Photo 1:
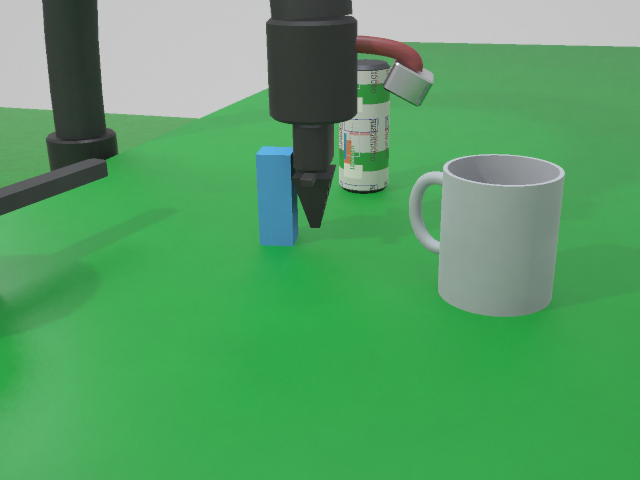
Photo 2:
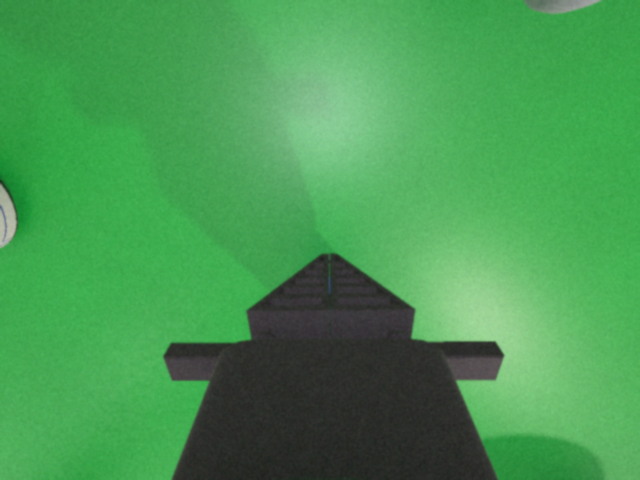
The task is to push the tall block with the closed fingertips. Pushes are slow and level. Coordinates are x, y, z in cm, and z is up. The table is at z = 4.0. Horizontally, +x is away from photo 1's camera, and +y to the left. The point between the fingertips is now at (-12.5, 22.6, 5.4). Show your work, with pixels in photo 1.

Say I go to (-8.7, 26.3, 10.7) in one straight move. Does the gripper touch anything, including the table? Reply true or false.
Path of the gripper's tip: (315, 226) to (274, 157)
Height above the table: 1.4 cm to 6.7 cm
After 0.4 cm, a finger hits the tall block at (290, 171).
Answer: true
